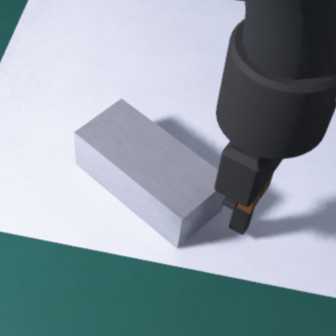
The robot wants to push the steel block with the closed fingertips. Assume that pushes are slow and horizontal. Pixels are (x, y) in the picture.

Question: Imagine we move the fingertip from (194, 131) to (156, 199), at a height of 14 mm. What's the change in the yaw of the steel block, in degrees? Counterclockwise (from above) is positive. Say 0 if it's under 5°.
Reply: -33
